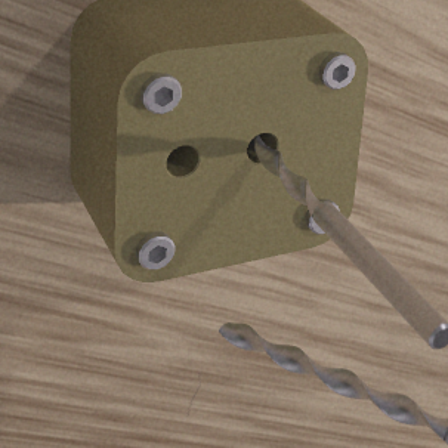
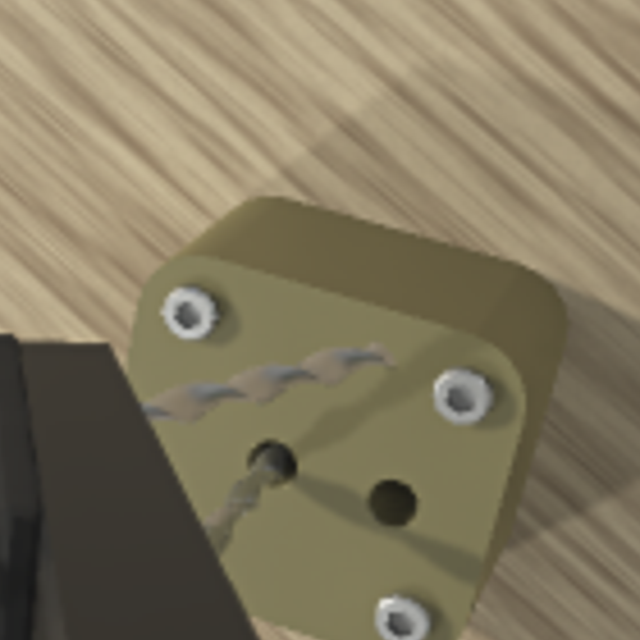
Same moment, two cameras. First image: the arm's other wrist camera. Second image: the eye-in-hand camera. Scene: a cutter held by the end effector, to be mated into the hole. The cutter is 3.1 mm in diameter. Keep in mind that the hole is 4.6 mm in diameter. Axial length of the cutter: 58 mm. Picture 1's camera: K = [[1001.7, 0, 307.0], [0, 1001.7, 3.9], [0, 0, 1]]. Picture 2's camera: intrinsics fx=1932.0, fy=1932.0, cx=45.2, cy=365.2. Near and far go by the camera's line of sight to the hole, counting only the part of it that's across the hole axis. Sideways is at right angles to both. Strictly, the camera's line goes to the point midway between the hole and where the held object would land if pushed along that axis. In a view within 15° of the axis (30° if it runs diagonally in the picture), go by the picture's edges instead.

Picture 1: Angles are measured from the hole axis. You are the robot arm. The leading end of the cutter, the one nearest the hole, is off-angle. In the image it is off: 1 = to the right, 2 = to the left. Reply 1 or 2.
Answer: 2
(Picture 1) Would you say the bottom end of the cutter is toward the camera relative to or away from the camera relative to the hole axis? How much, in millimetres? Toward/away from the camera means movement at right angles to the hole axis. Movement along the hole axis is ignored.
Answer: Away, 16.9 mm
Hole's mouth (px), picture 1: [182, 161]
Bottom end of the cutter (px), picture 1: [225, 328]
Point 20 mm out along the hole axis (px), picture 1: [244, 240]
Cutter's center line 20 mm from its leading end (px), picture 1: [358, 388]
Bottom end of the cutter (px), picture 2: [383, 354]
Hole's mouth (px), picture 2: [393, 504]
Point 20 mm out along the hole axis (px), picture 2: [334, 596]
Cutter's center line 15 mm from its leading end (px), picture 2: [249, 388]
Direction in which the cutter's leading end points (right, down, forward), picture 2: [0.80, -0.18, 0.58]
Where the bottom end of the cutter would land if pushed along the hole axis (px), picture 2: [417, 312]
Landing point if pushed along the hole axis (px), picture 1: [192, 277]
